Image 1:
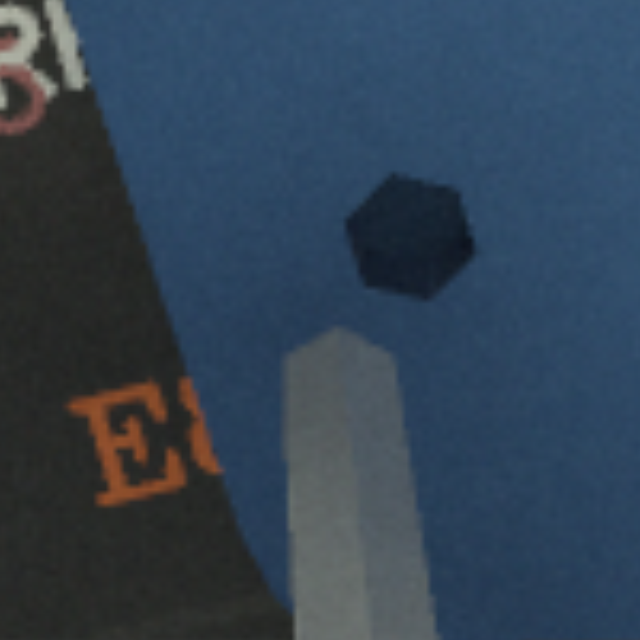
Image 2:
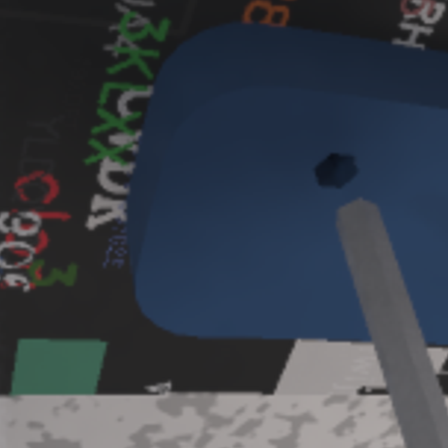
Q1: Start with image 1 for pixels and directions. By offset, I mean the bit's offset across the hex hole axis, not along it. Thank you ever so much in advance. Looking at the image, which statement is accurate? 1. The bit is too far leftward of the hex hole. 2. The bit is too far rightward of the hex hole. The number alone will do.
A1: 1
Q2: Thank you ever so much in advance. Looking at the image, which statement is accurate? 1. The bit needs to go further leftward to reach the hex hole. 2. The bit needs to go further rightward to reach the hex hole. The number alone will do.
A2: 2
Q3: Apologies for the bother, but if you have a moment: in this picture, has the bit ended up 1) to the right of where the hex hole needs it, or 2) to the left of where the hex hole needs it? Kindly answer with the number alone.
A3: 2
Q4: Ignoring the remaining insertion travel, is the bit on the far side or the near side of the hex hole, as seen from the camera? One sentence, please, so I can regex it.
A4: It is on the far side.
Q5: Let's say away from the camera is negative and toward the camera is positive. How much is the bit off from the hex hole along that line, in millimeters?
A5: -2.7 mm
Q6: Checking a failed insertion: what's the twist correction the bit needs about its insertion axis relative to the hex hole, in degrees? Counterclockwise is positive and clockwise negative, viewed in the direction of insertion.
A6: 16°
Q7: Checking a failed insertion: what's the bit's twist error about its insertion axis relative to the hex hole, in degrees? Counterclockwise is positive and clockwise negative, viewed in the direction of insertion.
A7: -16°
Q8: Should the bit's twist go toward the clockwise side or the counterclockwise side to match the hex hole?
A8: counterclockwise
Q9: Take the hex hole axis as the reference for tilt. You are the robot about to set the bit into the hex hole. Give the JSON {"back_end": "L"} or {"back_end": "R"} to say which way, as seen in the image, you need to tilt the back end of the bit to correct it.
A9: {"back_end": "L"}
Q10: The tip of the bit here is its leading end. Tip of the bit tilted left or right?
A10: Left
